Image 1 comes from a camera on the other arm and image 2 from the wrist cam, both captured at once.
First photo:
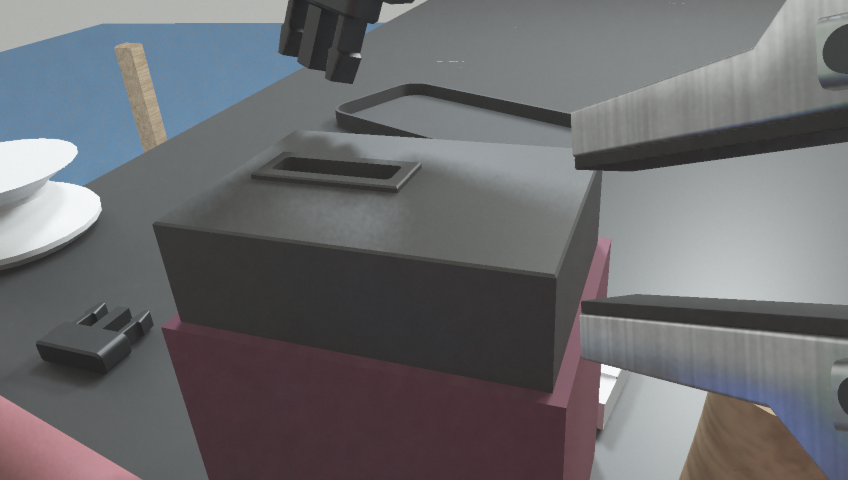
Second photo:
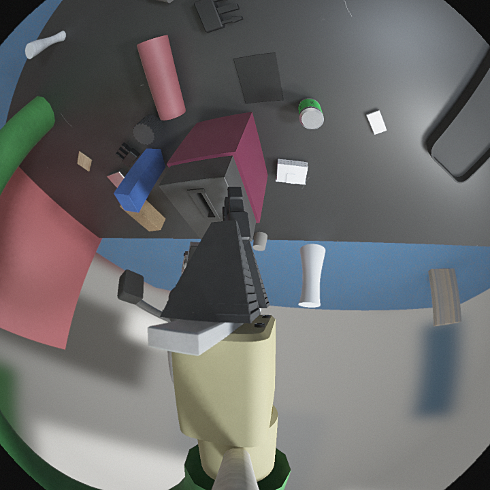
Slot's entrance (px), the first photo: [335, 167]
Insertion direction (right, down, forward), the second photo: [0.18, -0.87, 0.46]
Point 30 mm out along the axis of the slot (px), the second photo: [193, 236]

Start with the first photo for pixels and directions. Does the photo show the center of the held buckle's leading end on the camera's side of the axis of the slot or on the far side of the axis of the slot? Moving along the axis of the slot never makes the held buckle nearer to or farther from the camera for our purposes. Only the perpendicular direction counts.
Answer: Far side

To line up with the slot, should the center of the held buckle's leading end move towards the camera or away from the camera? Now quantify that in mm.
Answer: Towards, 41 mm
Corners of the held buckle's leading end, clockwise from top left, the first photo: [277, 52], [300, 55], [353, 84], [330, 81]

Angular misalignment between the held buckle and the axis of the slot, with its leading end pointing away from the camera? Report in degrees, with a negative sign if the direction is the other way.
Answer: -3

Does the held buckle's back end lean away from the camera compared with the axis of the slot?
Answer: Yes

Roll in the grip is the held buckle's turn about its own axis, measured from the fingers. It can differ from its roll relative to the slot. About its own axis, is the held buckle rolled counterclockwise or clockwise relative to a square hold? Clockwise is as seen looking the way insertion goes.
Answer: Clockwise
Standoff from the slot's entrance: 15 mm
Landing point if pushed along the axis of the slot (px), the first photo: [321, 117]

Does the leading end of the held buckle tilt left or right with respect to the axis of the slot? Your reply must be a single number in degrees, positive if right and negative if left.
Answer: -21
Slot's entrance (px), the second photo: [204, 206]
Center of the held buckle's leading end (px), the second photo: [230, 198]

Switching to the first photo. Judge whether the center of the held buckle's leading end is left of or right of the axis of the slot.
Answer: Left

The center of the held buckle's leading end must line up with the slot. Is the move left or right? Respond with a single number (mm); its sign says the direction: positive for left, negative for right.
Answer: -2
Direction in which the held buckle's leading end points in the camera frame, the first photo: [-0.28, 0.89, 0.36]

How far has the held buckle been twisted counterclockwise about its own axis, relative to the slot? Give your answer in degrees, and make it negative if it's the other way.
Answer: -28
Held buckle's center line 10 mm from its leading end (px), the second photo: [232, 212]
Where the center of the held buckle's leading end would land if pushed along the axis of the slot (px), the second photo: [235, 183]
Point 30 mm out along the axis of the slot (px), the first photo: [317, 39]
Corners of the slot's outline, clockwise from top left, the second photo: [192, 193], [201, 192], [215, 217], [207, 217]
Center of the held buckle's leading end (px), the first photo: [314, 67]

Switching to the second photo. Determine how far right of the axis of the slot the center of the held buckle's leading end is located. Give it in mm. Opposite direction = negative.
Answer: 16
